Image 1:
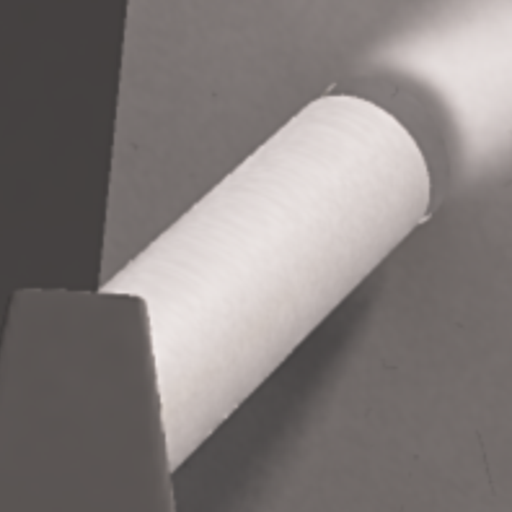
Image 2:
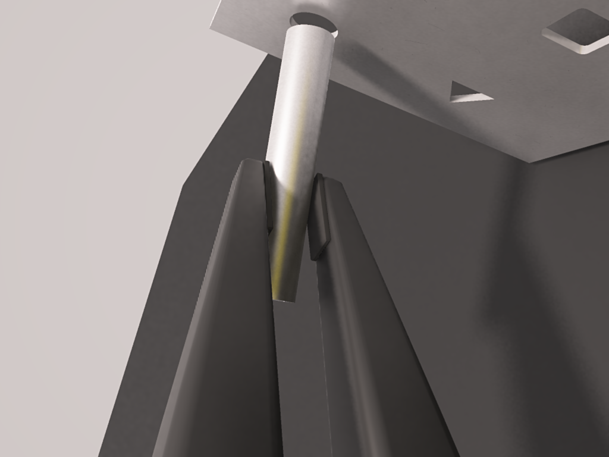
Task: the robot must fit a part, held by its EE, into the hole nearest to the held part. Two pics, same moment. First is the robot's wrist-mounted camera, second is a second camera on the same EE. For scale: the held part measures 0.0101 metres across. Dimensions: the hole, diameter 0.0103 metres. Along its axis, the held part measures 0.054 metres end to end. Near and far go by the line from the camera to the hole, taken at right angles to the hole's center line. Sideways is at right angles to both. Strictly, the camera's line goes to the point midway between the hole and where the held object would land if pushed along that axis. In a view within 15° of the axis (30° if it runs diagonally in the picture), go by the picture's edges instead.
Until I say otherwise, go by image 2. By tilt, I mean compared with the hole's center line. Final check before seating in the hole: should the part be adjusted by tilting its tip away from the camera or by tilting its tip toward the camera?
It should be adjusted by tilting its tip 2° away from the camera.
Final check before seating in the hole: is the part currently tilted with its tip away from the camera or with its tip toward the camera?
It is tilted with its tip 2° toward the camera.
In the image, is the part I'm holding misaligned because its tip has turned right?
No
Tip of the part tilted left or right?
Left
